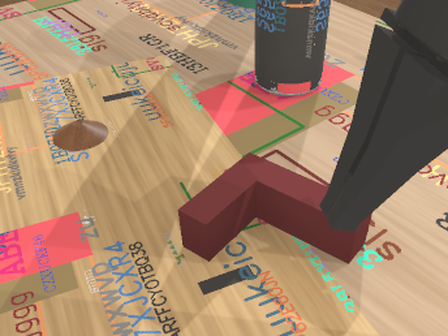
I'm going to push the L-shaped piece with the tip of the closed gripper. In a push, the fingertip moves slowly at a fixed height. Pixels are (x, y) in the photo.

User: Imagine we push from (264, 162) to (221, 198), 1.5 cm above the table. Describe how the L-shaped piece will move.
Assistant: It slides, and turns counterclockwise by about 40° (seen from above).
